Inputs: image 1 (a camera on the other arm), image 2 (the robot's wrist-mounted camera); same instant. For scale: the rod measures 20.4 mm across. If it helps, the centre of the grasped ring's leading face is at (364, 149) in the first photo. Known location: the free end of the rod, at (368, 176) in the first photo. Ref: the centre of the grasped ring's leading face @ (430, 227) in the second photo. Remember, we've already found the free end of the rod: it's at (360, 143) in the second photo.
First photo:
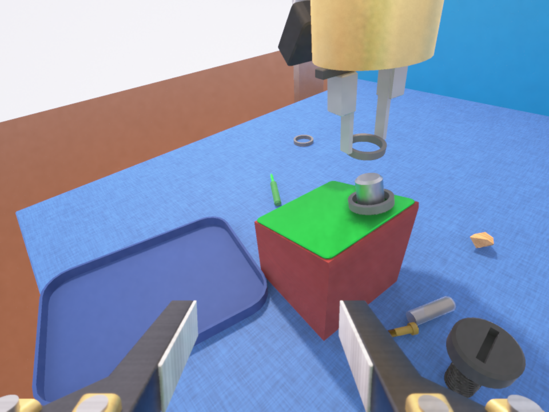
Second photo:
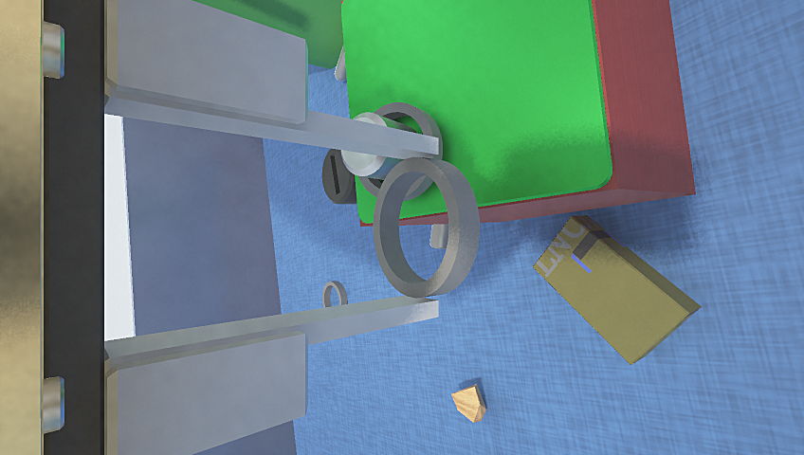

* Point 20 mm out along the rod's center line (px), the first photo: (365, 151)
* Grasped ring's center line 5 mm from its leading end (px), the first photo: (365, 144)
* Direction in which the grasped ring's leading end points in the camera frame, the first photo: [0.06, 0.75, 0.66]
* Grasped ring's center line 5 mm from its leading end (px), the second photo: (415, 227)
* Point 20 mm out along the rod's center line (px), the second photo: (312, 130)
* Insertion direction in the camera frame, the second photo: [0.57, 0.00, 0.82]
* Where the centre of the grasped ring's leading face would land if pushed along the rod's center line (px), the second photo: (446, 227)
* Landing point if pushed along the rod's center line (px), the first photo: (365, 159)
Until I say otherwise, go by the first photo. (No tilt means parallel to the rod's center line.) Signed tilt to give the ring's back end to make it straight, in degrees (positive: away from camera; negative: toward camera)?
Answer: +14°
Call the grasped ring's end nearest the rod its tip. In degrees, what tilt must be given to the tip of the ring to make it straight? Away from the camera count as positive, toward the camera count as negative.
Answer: -14°
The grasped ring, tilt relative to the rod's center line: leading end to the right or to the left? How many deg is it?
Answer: 13° left
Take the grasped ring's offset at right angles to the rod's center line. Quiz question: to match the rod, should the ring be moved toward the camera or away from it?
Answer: Toward it
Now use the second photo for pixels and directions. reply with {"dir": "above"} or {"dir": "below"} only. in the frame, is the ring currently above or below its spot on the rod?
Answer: {"dir": "below"}
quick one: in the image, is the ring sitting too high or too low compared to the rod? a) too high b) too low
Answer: b
